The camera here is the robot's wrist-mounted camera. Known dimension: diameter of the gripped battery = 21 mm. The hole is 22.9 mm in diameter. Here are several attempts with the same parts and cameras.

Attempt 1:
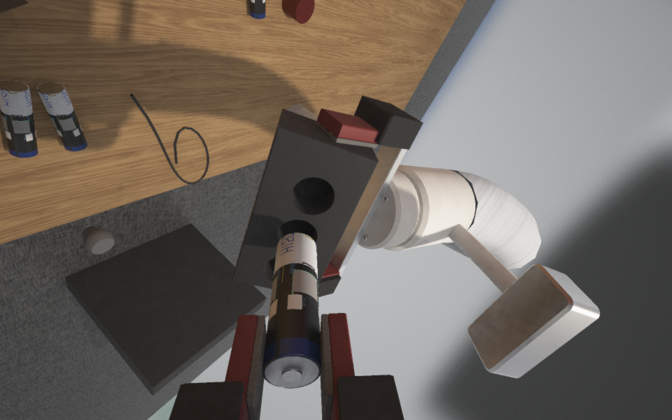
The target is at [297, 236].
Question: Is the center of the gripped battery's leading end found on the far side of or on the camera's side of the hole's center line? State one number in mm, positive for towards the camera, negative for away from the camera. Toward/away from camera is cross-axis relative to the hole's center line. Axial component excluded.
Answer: -0.2

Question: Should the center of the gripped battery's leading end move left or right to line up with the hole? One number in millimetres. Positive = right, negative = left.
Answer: 0.0

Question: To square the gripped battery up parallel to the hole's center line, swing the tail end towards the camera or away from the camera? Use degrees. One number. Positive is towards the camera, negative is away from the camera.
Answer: 0.0
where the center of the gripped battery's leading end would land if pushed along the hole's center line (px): [297, 236]
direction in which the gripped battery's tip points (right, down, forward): [-0.08, -0.53, 0.85]
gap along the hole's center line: 10.2 mm

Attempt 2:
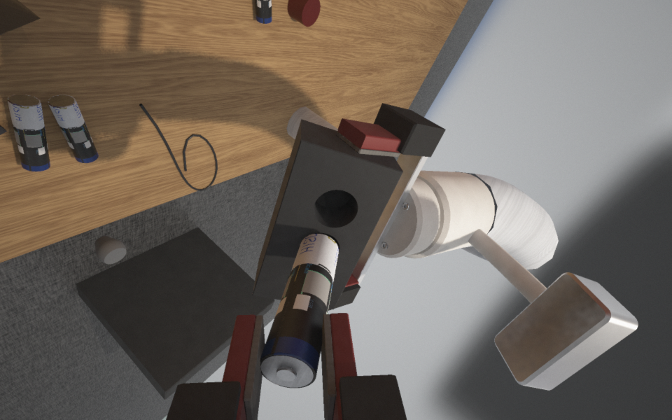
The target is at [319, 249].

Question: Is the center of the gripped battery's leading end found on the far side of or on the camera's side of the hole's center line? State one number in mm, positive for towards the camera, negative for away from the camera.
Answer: 2.9

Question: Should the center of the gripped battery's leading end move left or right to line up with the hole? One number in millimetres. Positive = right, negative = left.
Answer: -0.2

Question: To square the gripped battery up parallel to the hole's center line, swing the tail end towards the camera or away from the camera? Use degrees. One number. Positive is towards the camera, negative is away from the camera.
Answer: -0.8
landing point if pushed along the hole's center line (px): [319, 245]
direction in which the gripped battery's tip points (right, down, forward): [0.12, -0.52, 0.85]
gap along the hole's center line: 3.2 mm

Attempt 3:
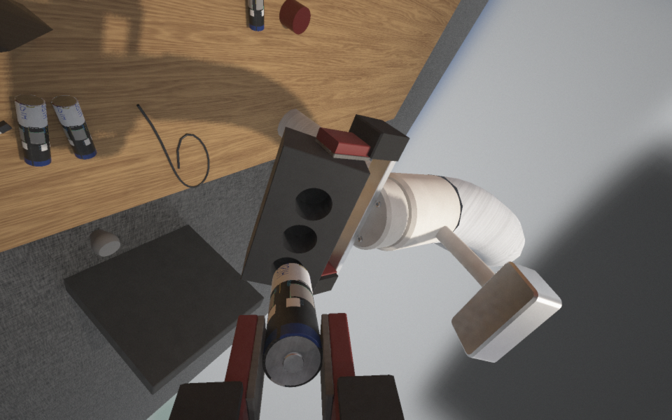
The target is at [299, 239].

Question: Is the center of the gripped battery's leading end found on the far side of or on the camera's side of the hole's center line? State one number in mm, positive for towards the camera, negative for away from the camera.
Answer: -4.5

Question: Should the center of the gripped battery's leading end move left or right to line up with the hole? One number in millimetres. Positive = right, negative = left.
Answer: 4.4

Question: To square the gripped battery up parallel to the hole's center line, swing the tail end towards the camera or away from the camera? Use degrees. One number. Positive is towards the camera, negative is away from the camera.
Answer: -21.6
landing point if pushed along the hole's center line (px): [292, 245]
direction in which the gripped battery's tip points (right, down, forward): [-0.15, -0.18, 0.97]
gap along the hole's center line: 32.2 mm

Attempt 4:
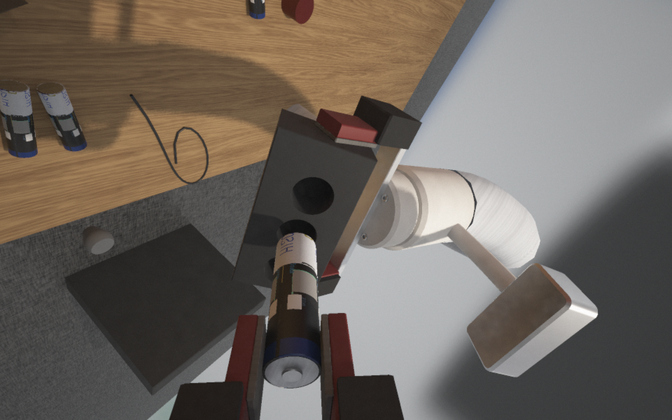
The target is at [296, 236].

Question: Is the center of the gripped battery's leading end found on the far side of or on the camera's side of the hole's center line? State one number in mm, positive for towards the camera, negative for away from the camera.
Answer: 0.0

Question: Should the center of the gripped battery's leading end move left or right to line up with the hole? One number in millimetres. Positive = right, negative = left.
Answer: 0.0

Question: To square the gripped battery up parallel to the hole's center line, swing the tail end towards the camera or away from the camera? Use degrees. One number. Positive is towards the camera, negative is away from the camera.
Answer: 0.0
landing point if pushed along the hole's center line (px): [296, 236]
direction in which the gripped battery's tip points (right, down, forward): [-0.09, -0.53, 0.85]
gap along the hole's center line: 10.9 mm

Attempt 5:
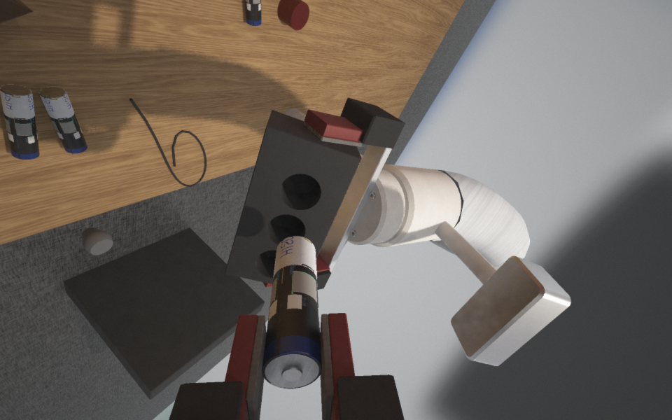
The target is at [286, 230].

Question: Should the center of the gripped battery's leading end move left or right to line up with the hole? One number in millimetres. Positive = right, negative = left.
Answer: -6.2

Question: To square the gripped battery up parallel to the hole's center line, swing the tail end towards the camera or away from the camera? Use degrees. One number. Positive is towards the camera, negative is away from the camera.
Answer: -1.6
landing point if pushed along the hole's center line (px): [296, 230]
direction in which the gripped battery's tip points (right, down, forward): [-0.09, -0.49, 0.87]
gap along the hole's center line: 20.5 mm

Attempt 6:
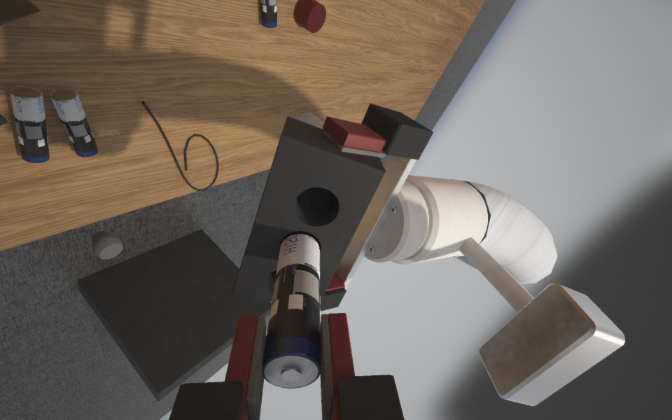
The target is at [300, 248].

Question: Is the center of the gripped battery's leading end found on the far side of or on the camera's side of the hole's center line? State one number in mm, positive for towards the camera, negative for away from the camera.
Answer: 0.2

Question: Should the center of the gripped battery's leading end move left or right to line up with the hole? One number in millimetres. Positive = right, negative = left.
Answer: 0.0

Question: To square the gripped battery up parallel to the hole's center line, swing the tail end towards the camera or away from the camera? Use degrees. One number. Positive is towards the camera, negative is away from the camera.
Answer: 0.4
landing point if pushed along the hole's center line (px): [300, 248]
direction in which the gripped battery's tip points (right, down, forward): [-0.05, -0.51, 0.86]
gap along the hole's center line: 1.2 mm

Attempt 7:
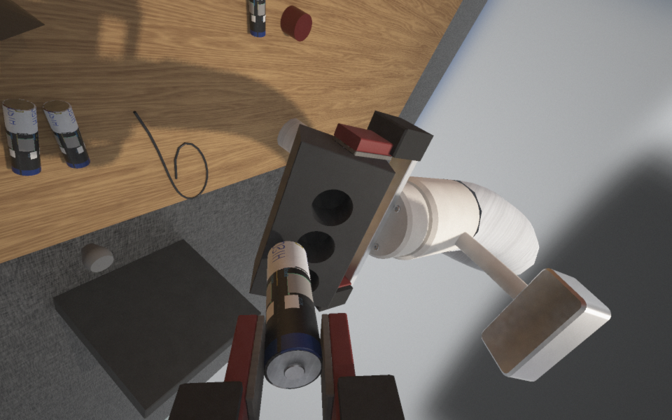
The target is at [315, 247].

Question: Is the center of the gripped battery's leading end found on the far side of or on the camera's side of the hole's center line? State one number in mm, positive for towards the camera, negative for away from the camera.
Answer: 1.3

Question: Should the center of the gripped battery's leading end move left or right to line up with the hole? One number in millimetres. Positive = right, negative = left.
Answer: 16.0

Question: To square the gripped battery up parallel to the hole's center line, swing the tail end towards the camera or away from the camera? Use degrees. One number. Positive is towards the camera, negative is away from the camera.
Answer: -3.7
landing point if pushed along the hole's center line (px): [287, 247]
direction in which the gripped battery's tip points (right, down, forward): [-0.17, -0.43, 0.89]
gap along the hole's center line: 9.1 mm
